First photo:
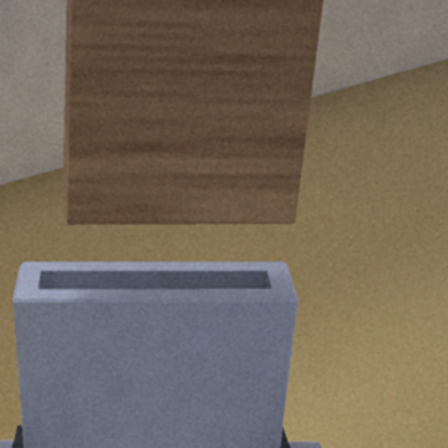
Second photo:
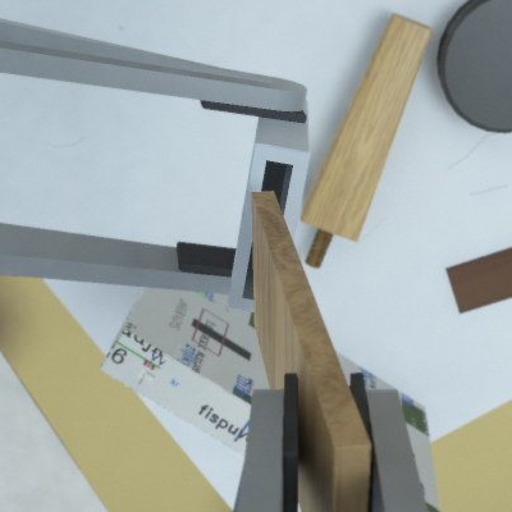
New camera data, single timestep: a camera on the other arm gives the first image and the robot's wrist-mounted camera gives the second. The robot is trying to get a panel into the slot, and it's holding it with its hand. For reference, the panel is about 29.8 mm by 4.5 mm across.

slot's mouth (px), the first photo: (154, 279)
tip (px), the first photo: (179, 220)
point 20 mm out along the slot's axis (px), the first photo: (157, 129)
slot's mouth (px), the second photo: (266, 233)
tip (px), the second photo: (263, 260)
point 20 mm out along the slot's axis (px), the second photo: (264, 265)
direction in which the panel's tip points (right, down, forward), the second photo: [-0.10, -0.52, 0.85]
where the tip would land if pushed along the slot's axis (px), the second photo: (264, 247)
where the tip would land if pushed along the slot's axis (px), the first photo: (176, 279)
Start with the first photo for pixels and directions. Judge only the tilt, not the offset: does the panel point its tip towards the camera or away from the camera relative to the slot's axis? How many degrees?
9° towards
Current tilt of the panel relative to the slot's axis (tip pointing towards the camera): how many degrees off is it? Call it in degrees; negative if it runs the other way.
9
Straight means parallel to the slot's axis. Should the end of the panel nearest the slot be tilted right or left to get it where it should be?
right
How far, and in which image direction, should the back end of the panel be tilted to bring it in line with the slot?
2° to the left
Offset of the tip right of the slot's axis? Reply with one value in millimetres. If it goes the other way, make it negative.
3.0
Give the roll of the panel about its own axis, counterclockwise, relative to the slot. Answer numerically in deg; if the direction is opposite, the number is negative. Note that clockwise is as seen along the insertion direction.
11
